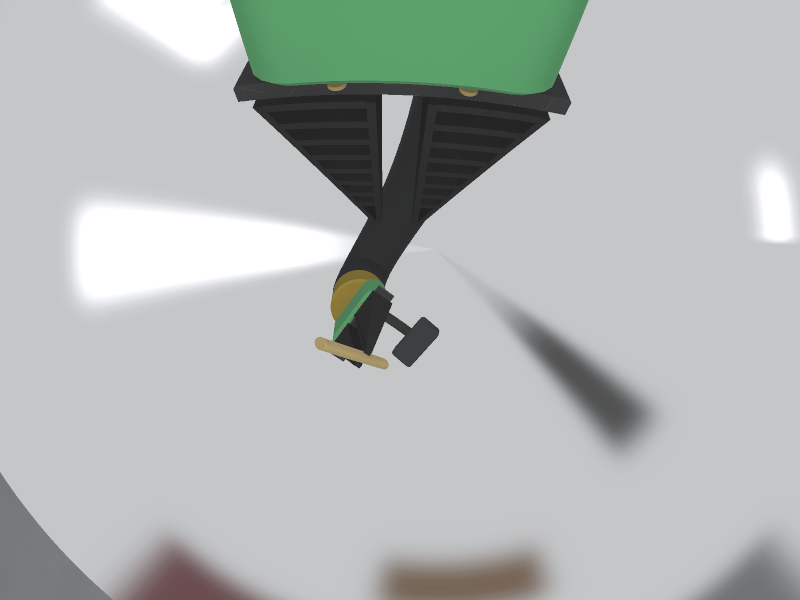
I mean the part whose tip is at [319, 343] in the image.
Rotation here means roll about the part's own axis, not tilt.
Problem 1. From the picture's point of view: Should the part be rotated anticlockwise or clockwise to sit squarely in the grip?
clockwise

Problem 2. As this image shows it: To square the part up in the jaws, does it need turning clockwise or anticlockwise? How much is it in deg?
clockwise, 19°
